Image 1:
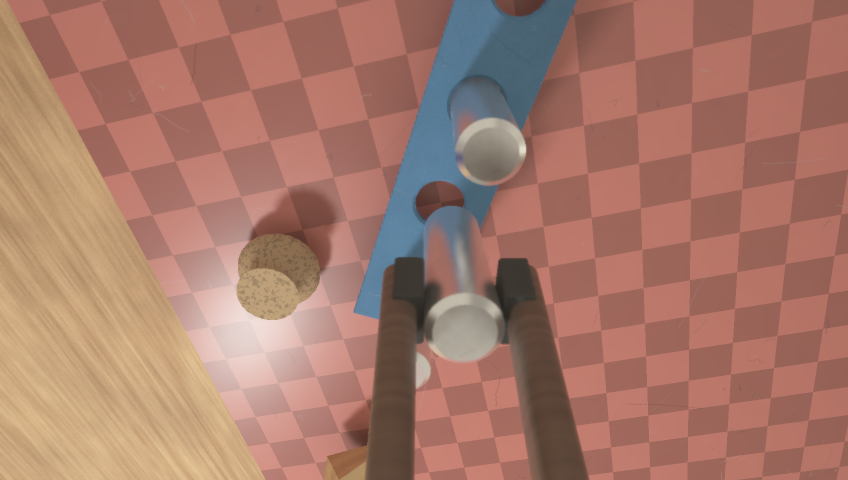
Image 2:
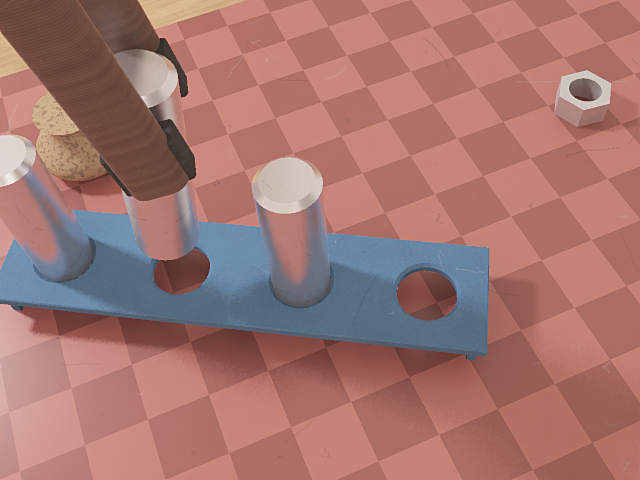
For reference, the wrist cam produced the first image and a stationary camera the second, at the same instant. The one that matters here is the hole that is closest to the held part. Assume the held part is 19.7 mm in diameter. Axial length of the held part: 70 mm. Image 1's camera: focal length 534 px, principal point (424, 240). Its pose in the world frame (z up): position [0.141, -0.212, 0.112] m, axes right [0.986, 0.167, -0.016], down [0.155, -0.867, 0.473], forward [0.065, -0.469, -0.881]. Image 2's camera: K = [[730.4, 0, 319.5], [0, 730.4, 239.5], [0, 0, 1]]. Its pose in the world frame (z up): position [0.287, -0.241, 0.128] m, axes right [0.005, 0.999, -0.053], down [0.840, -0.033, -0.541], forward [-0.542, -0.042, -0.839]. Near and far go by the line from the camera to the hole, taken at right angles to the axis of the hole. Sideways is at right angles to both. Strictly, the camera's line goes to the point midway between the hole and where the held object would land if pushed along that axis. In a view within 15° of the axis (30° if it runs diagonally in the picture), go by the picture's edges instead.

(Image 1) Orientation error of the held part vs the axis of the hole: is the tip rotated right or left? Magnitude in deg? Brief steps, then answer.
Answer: Tip at (451, 230)
50 mm back along its center line: (459, 295)
If it were straight, that would be at (456, 312)
The difference has a component of 4.3 px right
At about 3.64 px/mm, that's 4.3 / 3.64 = 1.2 mm
Its tail end leans asin(1.2 / 50) = 1° that way, so its tip points left
So: Left, 1°
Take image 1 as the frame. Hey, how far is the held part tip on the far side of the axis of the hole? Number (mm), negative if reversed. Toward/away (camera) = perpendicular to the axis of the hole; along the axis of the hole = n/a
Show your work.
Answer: Image 1: tip at (451, 230), hole at (439, 204)
Image 2: tip at (168, 236), hole at (180, 267)
Let g be the gap along the axis, d the offset away from image 1's camera, and s the offset to the right in image 1
s ≈ 3.8 mm
In image 1 it looks 9.2 mm out along the axis: 0.41 g + 0.91 d - 0.02 s = 9.2
In image 2 it looks 10.2 mm out along the axis: 0.55 g + 0.17 d - 0.82 s = 10.2
Solving: g = 24.5 mm, d = -0.8 mm
So: -0.8
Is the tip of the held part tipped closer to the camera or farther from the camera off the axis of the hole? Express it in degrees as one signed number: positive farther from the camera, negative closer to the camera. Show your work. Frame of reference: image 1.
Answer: If it were straight, the held part would be seen about 27° from end-on
It's seen about 21° from end-on
Its tail end leans 27 - 21 = 6° closer to the camera, so its tip points farther from the camera
So: 6
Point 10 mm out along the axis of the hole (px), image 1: (440, 215)
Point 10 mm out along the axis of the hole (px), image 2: (174, 251)
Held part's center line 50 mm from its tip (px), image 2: (145, 129)
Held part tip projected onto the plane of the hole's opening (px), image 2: (184, 275)
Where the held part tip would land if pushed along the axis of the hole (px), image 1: (449, 202)
